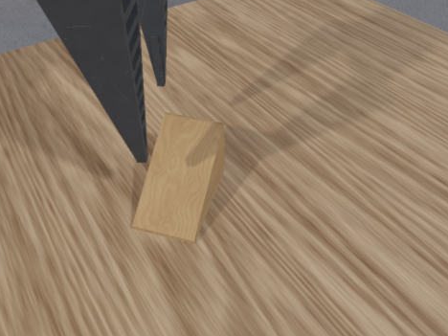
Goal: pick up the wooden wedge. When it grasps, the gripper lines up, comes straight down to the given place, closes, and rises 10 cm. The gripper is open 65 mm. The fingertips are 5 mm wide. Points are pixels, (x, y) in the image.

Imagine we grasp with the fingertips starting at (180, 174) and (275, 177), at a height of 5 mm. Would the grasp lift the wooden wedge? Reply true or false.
false
